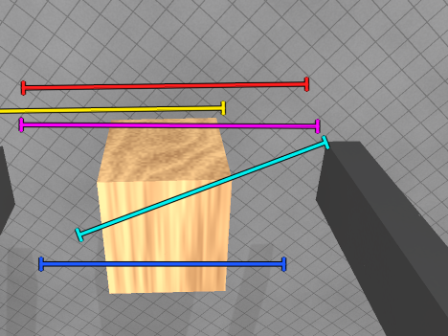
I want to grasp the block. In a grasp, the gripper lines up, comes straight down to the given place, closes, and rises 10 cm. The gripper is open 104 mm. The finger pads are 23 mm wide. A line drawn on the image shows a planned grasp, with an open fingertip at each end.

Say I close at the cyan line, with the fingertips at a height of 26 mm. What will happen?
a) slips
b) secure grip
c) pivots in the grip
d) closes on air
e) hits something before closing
b
